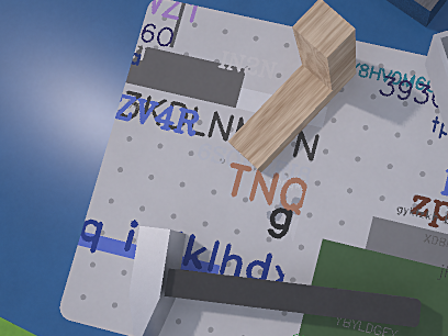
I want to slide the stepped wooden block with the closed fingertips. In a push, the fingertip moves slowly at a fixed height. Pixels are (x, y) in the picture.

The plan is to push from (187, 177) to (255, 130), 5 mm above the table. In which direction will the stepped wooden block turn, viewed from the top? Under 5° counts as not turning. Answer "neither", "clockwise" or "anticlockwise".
neither
